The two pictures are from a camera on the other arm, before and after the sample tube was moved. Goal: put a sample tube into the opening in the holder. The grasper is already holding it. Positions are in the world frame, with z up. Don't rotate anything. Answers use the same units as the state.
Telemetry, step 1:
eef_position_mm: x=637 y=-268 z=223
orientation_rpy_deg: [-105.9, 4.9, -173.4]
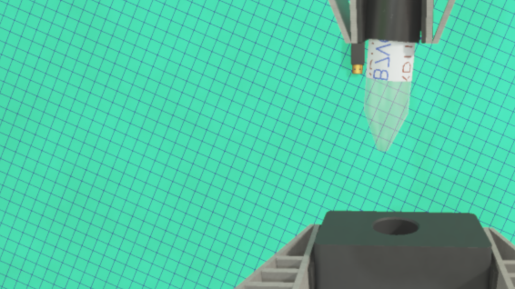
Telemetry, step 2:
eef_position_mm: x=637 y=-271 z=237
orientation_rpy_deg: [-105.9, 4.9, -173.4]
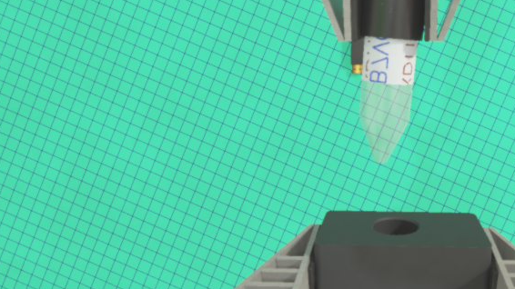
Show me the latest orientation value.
[-105.9, 4.9, -173.4]
